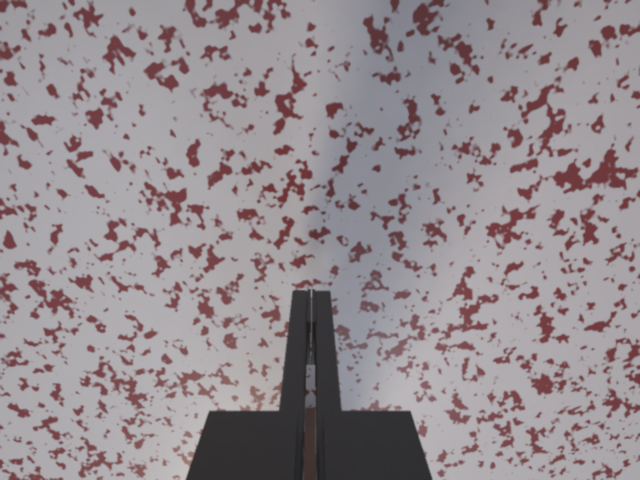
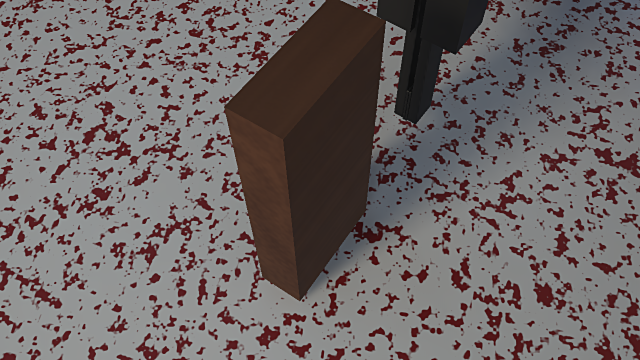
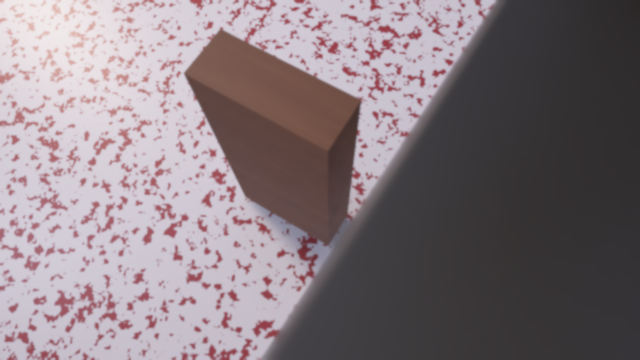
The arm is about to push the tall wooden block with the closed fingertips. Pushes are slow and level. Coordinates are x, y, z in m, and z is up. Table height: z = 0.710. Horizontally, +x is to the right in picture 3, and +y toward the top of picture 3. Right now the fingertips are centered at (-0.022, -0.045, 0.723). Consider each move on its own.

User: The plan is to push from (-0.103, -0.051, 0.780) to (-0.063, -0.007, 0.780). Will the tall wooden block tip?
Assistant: Yes.

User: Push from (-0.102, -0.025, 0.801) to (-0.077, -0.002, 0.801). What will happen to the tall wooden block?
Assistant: It starts to tip over.

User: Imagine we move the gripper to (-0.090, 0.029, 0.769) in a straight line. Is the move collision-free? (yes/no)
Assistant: no

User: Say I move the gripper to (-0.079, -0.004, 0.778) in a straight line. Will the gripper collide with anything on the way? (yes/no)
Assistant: yes

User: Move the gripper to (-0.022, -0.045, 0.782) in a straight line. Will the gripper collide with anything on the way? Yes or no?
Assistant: No

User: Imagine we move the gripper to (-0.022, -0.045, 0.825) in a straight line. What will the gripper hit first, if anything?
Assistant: Nothing
